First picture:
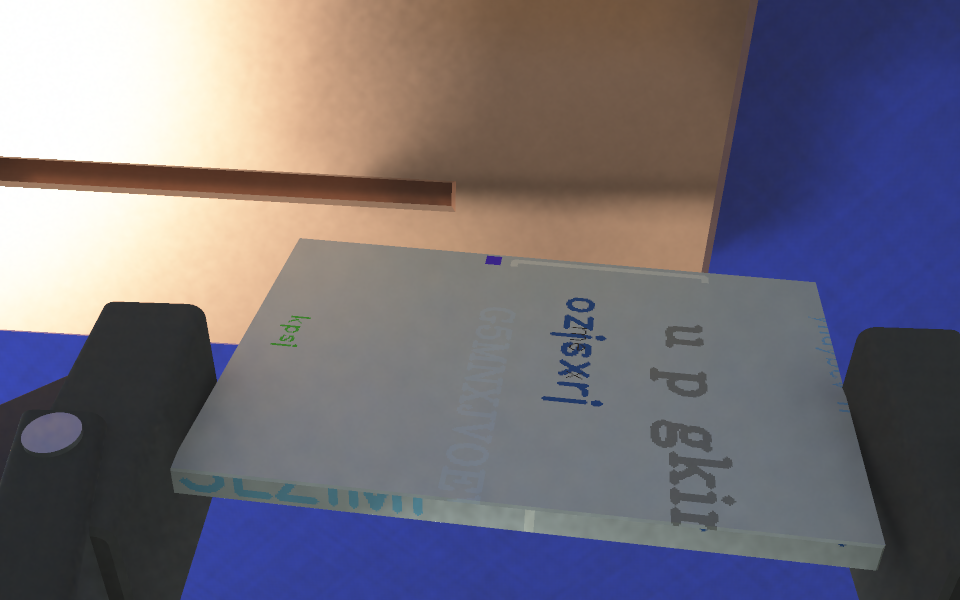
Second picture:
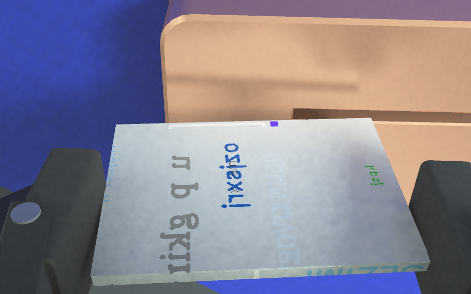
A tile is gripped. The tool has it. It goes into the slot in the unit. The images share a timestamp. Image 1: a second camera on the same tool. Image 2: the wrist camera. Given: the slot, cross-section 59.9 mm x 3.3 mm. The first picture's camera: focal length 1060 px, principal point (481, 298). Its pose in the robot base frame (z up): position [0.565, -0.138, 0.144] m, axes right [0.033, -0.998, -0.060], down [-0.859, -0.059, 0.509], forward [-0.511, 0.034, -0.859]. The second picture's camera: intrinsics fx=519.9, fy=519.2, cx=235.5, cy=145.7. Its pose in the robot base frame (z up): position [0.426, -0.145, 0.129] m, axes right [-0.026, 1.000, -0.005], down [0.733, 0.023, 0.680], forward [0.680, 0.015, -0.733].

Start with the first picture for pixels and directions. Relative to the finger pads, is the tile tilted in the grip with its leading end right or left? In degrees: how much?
right, 6 degrees
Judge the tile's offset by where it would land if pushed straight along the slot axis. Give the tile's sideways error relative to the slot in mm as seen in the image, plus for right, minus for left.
+41.9 mm
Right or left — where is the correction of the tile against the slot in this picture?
Left
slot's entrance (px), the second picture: (410, 117)
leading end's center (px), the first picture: (550, 269)
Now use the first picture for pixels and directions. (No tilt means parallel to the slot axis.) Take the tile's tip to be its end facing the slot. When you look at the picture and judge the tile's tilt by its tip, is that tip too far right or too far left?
The tip is too far right.
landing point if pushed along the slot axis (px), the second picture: (244, 102)
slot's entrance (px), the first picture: (208, 183)
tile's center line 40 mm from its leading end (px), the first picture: (515, 507)
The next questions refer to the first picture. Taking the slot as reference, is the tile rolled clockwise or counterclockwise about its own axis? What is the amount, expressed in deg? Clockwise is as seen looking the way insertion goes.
counterclockwise, 1 degree
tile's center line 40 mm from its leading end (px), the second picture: (263, 267)
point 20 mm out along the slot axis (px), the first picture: (158, 273)
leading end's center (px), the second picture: (245, 125)
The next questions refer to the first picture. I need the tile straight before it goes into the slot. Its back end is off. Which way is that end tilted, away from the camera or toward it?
Toward the camera.
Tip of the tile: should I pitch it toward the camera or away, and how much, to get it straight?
Toward, 2°
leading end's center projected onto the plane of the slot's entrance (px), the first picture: (551, 226)
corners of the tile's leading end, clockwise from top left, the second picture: (116, 123), (370, 117), (368, 126), (117, 133)
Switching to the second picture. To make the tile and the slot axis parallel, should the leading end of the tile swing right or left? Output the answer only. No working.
right
